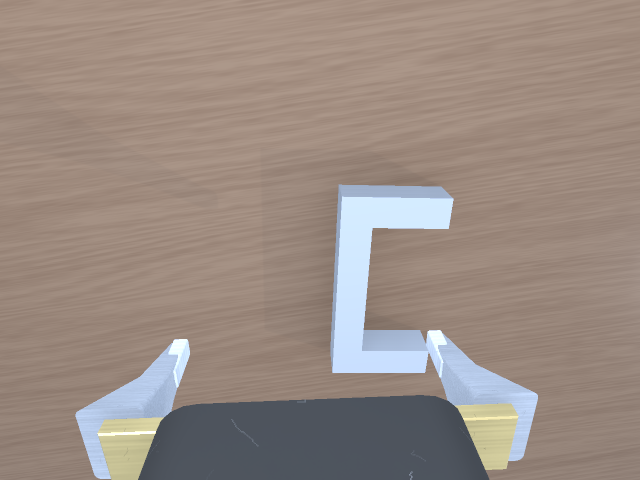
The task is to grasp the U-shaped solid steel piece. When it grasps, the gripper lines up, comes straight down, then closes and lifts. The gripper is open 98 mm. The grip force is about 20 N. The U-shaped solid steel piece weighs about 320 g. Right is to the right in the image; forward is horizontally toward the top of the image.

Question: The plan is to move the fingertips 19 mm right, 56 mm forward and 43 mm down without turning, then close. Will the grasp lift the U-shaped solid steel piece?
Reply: No.

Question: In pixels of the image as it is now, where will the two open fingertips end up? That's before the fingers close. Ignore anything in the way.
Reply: (238, 182) and (455, 177)

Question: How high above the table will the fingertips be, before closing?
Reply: 5 mm
